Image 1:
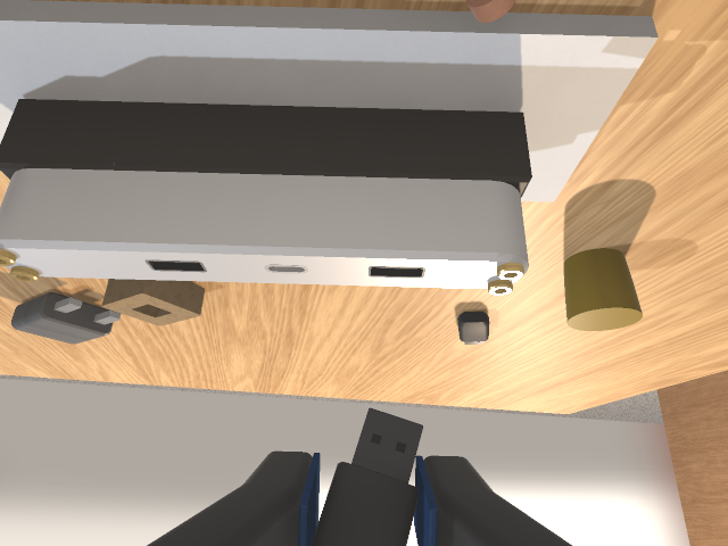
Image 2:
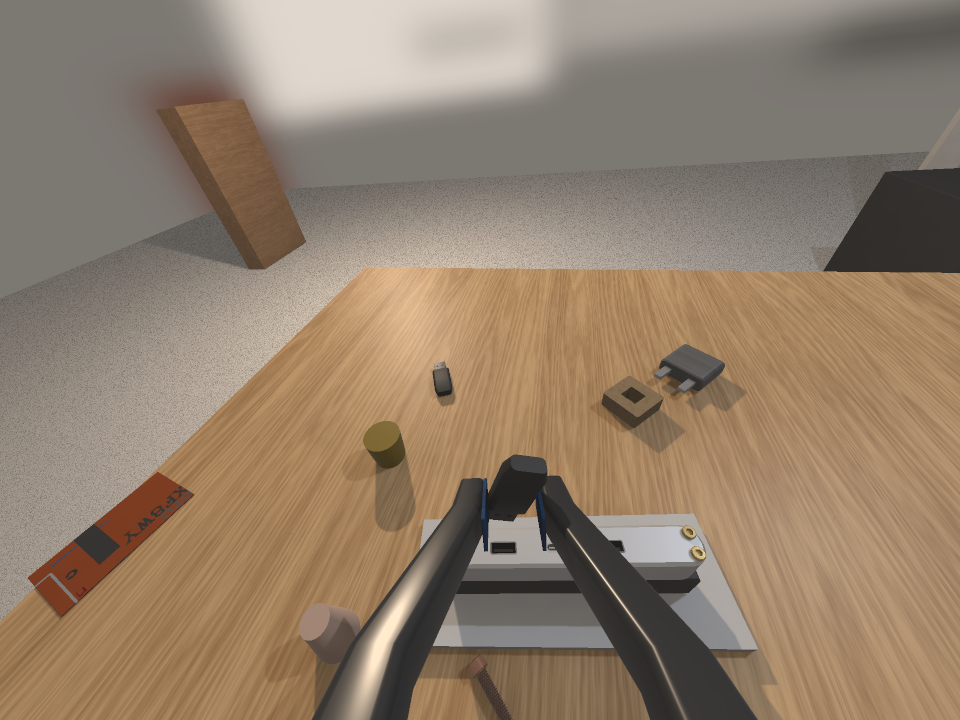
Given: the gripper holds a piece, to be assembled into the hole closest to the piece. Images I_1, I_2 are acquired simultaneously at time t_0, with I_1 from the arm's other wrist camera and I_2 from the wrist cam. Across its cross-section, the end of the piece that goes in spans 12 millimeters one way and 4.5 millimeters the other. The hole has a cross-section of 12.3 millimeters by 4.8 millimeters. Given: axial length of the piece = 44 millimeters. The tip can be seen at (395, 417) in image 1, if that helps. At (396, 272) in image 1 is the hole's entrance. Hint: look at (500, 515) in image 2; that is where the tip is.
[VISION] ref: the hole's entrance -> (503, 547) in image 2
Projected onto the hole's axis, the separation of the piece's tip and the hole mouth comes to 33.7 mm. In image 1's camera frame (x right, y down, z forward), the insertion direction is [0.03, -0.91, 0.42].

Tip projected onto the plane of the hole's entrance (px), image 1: (395, 274)
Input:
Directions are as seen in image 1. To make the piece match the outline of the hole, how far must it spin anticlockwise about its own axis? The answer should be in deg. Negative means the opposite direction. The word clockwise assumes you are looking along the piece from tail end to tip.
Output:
0
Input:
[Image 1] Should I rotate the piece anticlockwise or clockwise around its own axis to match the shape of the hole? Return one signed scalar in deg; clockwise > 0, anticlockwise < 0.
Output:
0
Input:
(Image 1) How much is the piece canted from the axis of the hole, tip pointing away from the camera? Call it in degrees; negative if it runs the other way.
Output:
2
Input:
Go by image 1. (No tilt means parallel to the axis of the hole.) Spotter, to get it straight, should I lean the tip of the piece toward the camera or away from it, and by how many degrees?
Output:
Toward the camera, 2°
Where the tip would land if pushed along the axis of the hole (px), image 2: (503, 544)
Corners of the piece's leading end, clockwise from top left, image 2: (486, 508), (512, 511), (513, 522), (486, 519)
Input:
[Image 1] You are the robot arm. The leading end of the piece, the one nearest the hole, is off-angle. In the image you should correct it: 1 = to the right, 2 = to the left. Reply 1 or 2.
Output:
2
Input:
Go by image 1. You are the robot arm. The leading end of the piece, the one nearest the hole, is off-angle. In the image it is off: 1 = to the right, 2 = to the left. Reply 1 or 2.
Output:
1
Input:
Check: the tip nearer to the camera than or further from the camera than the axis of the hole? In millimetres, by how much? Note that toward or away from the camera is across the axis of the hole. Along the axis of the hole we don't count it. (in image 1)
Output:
Further, 1 mm
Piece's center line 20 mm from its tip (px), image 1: (366, 516)
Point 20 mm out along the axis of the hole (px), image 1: (396, 353)
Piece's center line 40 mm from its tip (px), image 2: (525, 470)
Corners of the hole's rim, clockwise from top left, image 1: (371, 267), (423, 268), (421, 277), (370, 275)
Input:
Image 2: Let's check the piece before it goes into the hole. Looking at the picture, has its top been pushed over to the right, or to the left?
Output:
Right
